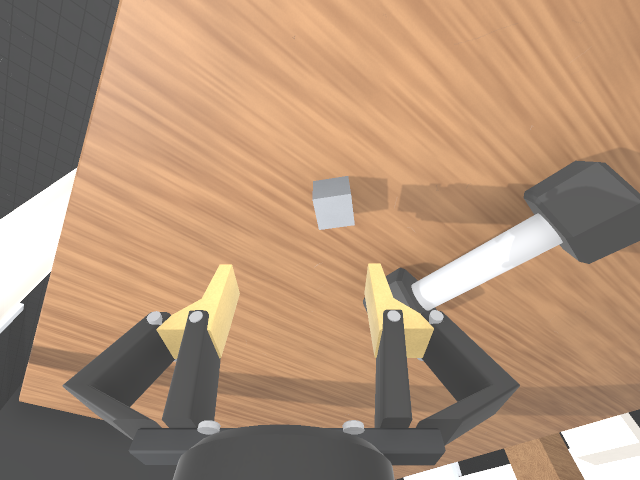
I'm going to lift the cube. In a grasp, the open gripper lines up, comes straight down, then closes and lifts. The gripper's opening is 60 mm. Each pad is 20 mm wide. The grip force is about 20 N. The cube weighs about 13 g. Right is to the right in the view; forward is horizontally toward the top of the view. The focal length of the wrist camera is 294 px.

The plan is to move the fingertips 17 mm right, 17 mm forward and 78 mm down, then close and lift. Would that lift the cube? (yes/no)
no
